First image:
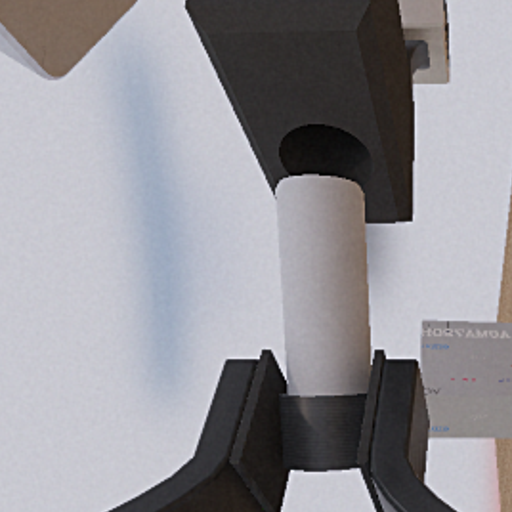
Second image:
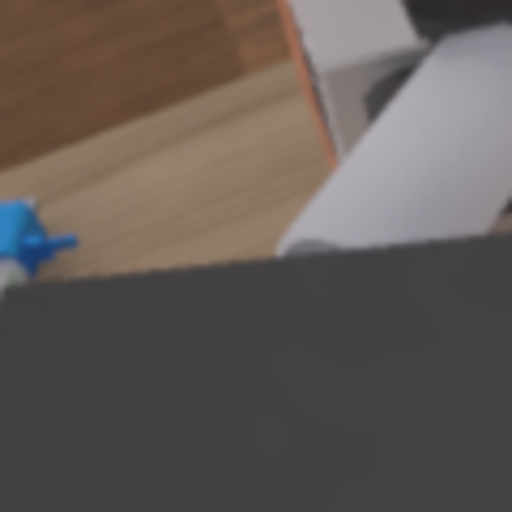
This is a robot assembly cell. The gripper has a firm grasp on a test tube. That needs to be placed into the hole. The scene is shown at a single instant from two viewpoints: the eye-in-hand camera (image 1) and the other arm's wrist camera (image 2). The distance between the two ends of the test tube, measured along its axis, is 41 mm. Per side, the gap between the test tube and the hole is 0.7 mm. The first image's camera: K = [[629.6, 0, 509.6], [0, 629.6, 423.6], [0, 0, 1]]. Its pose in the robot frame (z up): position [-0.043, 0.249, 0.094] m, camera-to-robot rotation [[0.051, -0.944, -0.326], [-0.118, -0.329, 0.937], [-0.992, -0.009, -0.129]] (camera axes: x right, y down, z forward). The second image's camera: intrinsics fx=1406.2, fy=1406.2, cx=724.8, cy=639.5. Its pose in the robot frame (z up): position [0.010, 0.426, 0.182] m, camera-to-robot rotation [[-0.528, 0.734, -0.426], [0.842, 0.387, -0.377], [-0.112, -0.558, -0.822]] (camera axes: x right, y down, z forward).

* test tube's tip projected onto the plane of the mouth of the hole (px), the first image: (323, 152)
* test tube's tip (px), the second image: (343, 297)
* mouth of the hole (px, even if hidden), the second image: (367, 350)
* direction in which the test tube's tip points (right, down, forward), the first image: [-0.02, -0.99, -0.12]
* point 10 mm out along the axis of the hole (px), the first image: (322, 214)
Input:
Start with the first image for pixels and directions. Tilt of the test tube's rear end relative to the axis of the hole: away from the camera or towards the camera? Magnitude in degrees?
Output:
away, 28°
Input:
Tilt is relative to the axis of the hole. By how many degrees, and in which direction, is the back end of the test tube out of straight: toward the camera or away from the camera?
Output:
28°, away from the camera
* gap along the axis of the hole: 6.3 mm
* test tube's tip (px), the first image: (320, 185)
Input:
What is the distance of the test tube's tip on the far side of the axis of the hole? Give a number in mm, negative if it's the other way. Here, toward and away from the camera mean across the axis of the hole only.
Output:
-1.6
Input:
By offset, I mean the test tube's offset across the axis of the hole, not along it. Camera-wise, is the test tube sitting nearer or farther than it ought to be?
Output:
nearer
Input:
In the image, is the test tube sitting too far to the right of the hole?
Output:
No
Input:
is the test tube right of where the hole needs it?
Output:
no
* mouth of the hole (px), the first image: (327, 161)
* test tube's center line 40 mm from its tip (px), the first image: (334, 458)
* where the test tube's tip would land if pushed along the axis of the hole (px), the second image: (344, 351)
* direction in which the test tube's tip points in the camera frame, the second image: [-0.33, 0.78, -0.53]
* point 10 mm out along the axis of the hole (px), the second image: (364, 265)
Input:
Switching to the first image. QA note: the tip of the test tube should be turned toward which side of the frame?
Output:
Right
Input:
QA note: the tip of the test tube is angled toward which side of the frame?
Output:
Left
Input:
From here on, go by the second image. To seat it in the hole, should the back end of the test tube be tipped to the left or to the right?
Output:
left
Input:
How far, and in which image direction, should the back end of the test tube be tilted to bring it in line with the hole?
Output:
28° to the left
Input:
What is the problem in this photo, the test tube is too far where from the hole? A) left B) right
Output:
A
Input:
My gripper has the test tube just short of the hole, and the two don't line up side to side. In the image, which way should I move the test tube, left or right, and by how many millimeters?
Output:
Right, 1.7 mm
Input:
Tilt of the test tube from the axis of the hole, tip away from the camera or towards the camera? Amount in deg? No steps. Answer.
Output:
away, 7°
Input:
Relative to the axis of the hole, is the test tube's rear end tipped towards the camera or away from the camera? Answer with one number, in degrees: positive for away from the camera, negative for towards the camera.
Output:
-7
